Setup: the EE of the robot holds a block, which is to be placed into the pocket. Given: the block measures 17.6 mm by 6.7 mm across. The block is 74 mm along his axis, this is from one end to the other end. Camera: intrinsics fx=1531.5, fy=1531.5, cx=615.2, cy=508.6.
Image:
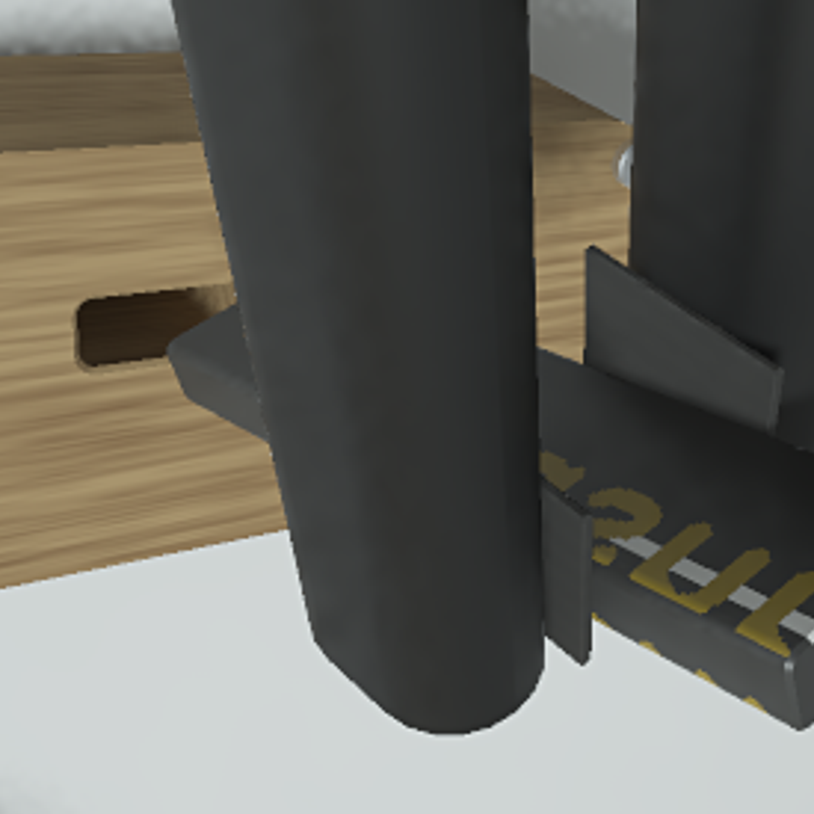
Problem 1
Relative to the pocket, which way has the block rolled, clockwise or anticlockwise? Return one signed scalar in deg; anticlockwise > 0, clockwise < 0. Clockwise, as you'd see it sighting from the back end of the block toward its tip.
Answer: +19.6

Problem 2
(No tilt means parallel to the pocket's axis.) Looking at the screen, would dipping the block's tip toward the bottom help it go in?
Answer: No

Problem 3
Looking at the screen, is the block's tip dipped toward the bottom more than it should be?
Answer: Yes

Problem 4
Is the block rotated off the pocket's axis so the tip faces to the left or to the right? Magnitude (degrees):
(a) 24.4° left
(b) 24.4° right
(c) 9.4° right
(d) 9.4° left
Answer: d

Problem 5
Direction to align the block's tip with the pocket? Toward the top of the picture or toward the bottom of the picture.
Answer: Down

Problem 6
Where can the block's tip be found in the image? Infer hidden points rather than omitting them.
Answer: (252, 328)

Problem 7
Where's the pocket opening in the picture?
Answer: (167, 326)

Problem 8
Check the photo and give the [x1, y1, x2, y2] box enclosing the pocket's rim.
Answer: [78, 283, 250, 371]

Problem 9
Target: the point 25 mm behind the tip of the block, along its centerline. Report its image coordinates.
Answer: (413, 402)

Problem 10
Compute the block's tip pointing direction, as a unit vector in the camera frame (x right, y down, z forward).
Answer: [-0.69, -0.32, 0.65]

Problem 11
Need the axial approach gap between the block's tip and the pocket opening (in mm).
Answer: 23.5 mm

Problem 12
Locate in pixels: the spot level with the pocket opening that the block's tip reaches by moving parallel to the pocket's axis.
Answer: (161, 240)

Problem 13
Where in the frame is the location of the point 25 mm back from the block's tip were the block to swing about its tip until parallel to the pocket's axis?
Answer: (374, 447)
